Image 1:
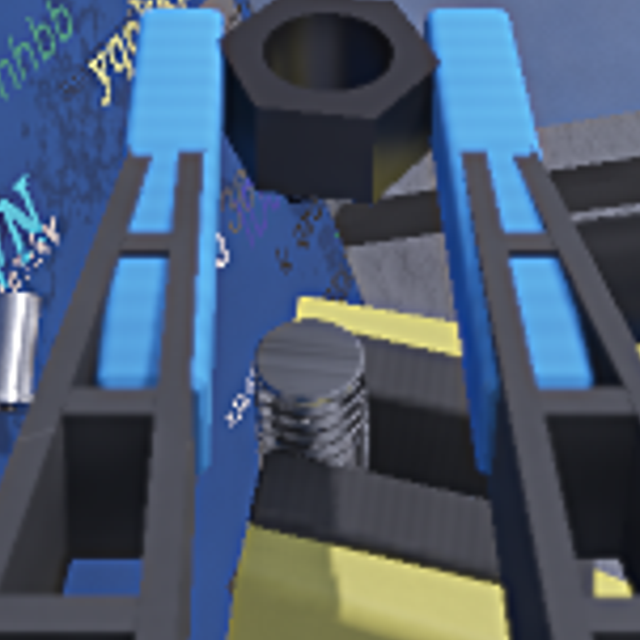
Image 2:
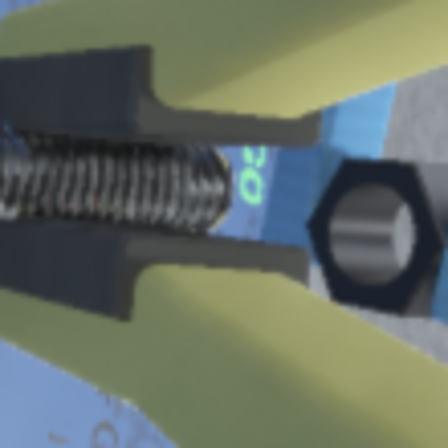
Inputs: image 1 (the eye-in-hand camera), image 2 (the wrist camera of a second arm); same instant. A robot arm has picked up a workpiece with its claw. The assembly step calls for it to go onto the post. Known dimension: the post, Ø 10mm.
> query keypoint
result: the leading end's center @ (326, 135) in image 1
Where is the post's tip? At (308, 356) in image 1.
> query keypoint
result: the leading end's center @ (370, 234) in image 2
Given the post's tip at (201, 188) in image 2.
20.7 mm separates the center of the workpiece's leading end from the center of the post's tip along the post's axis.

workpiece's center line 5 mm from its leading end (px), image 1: (327, 86)
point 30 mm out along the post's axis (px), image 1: (293, 63)
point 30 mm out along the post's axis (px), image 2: (423, 207)
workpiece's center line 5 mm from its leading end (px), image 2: (408, 236)
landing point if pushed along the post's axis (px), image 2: (212, 222)
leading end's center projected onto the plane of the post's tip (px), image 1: (335, 330)
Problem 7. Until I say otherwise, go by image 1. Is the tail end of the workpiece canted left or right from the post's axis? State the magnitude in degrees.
right, 3 degrees
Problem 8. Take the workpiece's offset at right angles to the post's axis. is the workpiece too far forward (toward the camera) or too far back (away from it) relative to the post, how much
too far back, 3 mm
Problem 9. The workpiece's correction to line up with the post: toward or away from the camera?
Toward
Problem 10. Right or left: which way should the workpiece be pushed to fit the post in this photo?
It should be pushed to the left.
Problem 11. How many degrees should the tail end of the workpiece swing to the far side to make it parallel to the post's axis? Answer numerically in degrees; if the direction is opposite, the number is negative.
1
